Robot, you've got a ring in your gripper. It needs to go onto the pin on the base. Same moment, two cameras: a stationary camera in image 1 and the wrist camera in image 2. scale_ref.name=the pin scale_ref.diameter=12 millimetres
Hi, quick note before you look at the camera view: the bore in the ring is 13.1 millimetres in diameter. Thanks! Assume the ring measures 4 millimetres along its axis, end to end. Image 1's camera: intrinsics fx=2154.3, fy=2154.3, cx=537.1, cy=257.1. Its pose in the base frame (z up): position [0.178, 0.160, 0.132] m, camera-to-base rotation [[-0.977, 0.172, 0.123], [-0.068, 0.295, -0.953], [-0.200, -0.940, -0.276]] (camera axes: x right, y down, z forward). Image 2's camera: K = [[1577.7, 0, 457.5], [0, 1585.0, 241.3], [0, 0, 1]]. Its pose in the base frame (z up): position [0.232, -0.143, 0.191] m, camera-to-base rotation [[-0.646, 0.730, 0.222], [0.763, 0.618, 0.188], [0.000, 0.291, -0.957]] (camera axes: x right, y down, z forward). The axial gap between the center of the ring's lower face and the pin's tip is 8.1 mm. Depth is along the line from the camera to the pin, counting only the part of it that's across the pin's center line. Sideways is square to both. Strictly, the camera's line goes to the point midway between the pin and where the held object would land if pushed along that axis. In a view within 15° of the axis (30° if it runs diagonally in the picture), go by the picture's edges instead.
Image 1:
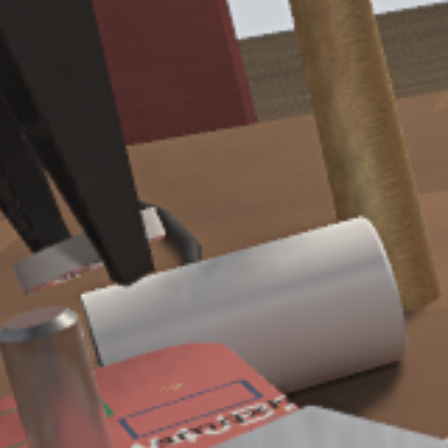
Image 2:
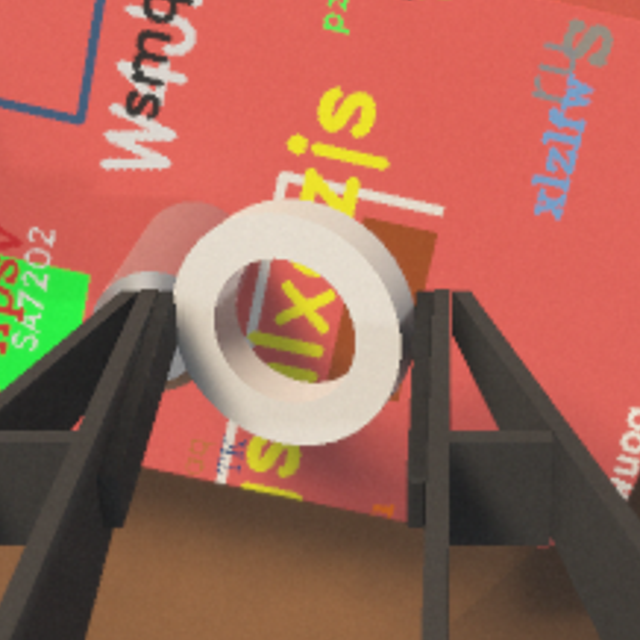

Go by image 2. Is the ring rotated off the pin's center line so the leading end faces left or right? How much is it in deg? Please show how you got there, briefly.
Leading end at [303, 313]
10 mm back along its center line: [256, 356]
If it were straight, that would be at [292, 354]
The difference has a component of 31.9 px left
At about 12.24 px/mm, that's 31.9 / 12.24 = 2.6 mm
Its back end leans asin(2.6 / 10) = 15° that way, so its leading end points right
Answer: 15 degrees right
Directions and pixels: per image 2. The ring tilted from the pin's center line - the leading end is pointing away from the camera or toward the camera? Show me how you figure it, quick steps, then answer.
Leading end at [303, 313]
10 mm back along its center line: [256, 356]
If it were straight, that would be at [292, 354]
The difference has a component of 17.2 px away from the camera
At about 11.43 px/mm, that's 17.2 / 11.43 = 1.5 mm
Its back end leans asin(1.5 / 10) = 9° that way, so its leading end points toward the camera
Answer: toward
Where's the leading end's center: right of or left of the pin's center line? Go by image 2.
right
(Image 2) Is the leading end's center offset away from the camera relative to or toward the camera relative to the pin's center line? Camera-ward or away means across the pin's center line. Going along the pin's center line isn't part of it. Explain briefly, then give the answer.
Image 2: leading end at [303, 313], pin at [151, 337]
Image 1: leading end at [95, 265], pin at [34, 317]
Let g be the gap along the axis, d the offset away from image 2's camera, and s the offset to the right in image 2
s ≈ 11.9 mm
In image 2 it looks -7.8 mm out along the axis: 0.39 g + 0.92 d - 0.09 s = -7.8
In image 1 it looks 4.7 mm out along the axis: 0.97 g + 0.02 d - 0.25 s = 4.7
Solving: g = 8.1 mm, d = -10.8 mm
Answer: toward
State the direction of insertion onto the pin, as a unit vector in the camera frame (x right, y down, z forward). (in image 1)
[0.20, 0.94, 0.28]
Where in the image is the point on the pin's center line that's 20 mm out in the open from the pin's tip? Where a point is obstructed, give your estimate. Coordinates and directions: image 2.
[105, 423]
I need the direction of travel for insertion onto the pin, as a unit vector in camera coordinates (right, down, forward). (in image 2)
[0.00, -0.29, 0.96]
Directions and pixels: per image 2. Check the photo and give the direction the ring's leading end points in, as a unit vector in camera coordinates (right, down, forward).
[0.30, -0.31, 0.90]
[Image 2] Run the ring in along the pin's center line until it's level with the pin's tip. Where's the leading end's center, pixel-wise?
[311, 284]
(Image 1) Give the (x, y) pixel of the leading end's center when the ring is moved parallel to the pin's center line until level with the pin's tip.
[110, 319]
